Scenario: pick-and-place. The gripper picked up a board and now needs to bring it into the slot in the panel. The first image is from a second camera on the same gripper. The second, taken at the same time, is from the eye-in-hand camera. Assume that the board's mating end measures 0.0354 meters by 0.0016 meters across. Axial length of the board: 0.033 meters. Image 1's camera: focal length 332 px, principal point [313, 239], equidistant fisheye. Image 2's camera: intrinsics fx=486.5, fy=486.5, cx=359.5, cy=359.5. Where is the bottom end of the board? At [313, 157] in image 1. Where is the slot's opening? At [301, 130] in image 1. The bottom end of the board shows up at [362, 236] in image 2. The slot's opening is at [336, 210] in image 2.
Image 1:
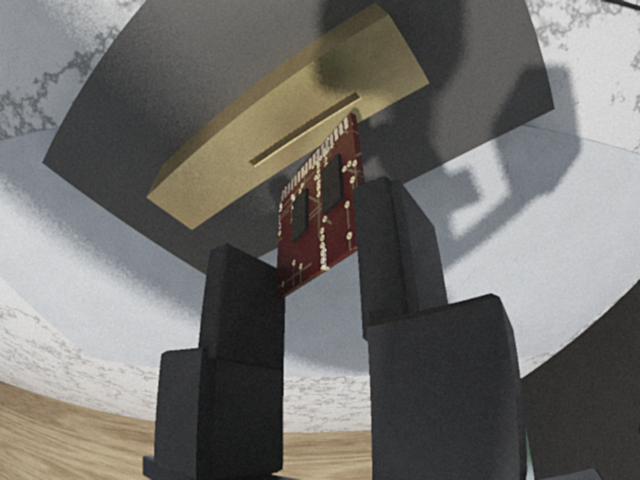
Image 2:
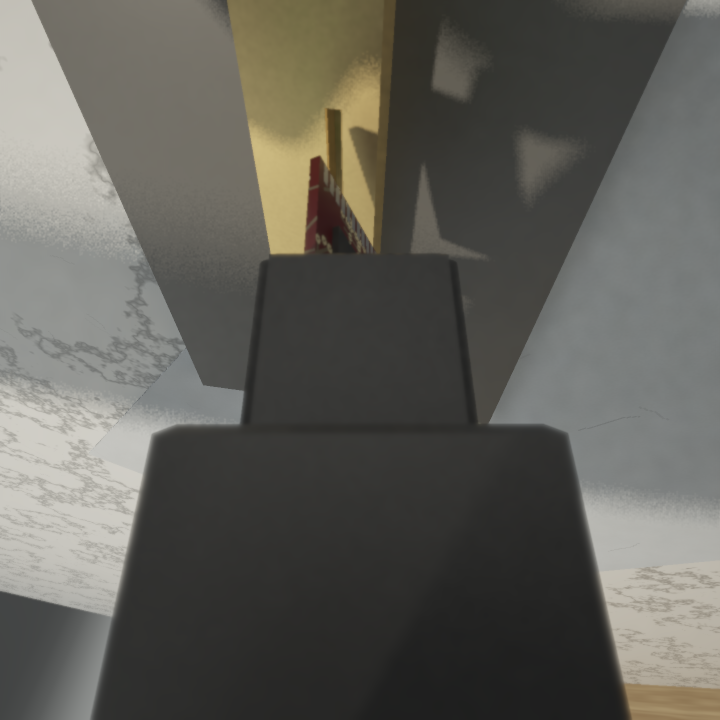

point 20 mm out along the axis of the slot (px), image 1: [299, 177]
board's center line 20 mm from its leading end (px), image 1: [313, 222]
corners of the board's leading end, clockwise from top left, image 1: [350, 111], [356, 114], [285, 193], [280, 192]
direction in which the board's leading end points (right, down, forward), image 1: [0.00, -0.87, 0.49]
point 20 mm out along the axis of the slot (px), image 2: [313, 288]
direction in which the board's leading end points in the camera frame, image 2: [0.00, -0.87, 0.49]
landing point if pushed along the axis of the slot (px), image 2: [367, 214]
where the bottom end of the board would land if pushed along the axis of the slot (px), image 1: [313, 145]
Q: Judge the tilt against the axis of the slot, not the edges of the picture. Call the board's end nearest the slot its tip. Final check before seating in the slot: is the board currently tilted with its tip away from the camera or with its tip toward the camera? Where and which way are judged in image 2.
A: It is tilted with its tip 5° toward the camera.
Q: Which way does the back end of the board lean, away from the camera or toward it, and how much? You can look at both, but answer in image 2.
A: Away from the camera, 5 degrees.
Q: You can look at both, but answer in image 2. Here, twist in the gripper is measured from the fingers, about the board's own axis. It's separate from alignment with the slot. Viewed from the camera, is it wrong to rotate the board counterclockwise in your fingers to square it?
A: Yes
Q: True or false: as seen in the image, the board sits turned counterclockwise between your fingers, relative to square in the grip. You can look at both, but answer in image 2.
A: True
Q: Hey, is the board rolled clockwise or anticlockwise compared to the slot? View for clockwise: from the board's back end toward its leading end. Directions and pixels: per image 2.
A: anticlockwise
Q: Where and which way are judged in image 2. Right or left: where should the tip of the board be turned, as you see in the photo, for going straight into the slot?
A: right
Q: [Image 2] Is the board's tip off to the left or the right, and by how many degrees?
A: The left, 10°
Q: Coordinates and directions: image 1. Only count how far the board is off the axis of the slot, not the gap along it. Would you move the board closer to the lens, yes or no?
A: Yes
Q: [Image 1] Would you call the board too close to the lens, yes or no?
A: No
